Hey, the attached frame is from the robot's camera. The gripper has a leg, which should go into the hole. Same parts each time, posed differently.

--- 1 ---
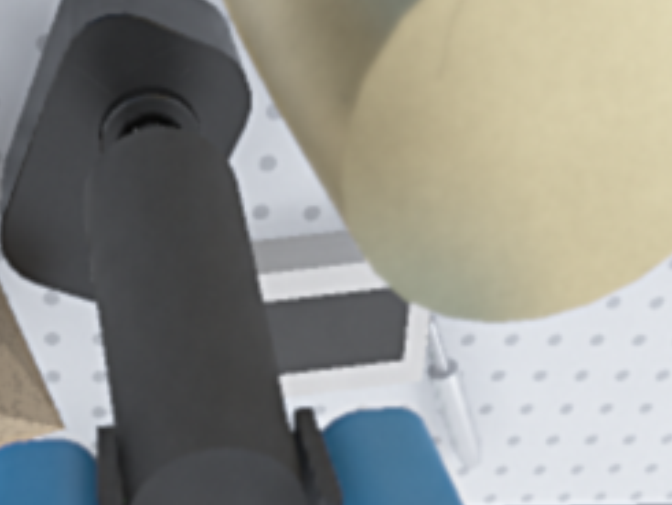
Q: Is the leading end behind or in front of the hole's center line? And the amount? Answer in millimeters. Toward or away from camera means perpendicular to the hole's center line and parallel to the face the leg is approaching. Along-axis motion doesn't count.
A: 0 mm
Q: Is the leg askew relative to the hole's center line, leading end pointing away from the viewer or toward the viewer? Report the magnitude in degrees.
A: Away, 5°
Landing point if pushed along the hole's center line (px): (151, 146)

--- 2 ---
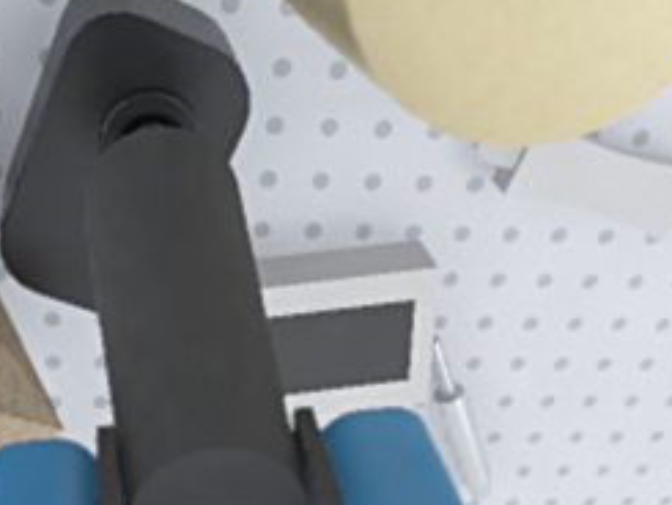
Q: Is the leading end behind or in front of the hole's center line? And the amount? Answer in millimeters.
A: 0 mm
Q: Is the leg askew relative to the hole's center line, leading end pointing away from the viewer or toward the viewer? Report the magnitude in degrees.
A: 0°
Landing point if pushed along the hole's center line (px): (151, 146)

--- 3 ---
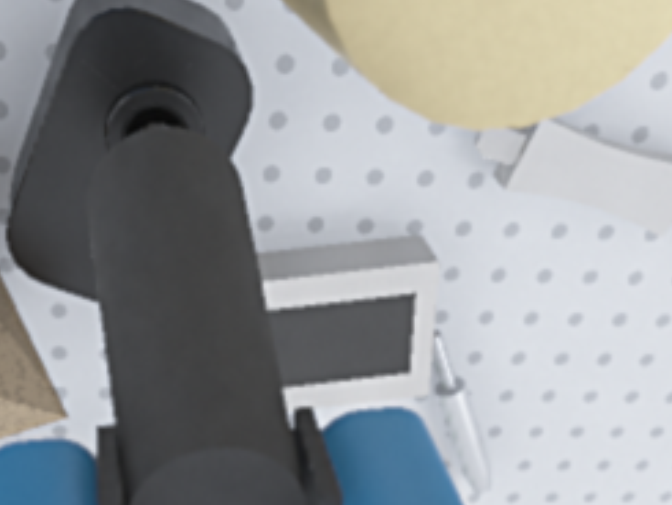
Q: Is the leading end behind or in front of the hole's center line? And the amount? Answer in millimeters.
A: 0 mm
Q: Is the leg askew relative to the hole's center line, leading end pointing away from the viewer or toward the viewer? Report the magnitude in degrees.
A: 0°
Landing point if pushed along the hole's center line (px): (154, 137)
